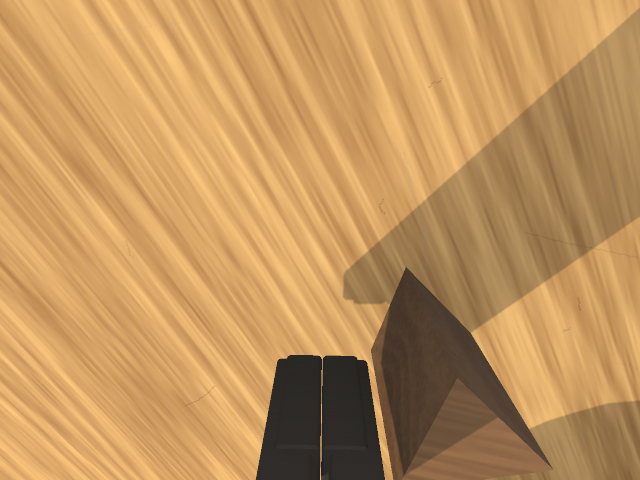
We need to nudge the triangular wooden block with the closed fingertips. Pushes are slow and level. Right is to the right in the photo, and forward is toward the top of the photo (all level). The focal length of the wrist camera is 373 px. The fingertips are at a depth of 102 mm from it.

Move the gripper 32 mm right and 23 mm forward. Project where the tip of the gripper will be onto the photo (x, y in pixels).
(448, 300)

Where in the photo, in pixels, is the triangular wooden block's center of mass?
(435, 368)

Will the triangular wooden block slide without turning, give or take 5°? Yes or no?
No

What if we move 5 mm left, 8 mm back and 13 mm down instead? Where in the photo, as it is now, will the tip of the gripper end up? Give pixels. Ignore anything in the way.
(307, 363)
